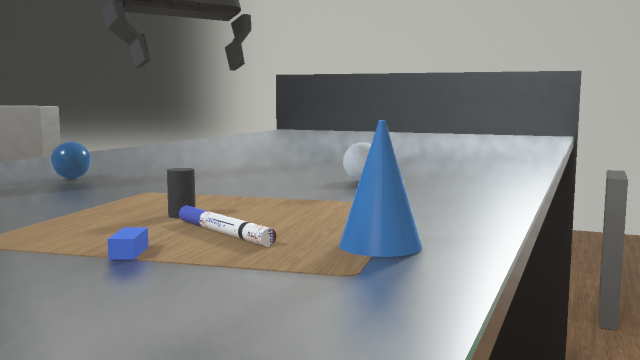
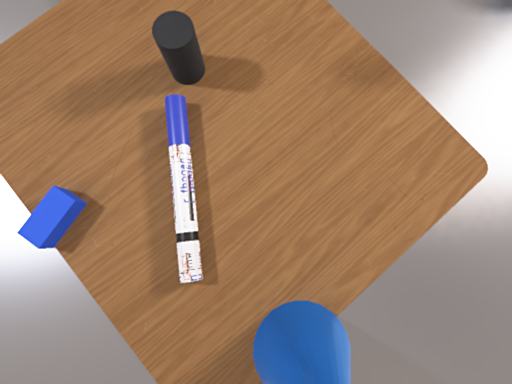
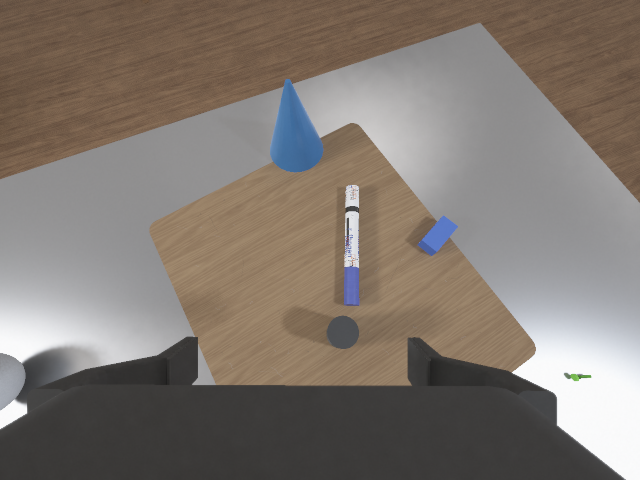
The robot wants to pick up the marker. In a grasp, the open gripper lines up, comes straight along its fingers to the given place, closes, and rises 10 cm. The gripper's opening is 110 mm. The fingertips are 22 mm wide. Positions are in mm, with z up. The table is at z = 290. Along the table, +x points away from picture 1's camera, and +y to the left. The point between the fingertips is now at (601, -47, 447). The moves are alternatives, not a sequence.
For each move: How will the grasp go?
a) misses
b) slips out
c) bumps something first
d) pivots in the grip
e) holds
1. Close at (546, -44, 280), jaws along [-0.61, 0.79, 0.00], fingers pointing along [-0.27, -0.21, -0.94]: c
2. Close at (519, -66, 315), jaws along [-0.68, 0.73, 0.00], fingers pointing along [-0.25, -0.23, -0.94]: a
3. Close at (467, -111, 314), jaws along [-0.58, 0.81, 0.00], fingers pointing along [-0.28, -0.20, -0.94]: a
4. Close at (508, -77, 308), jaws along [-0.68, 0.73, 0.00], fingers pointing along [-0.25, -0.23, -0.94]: b
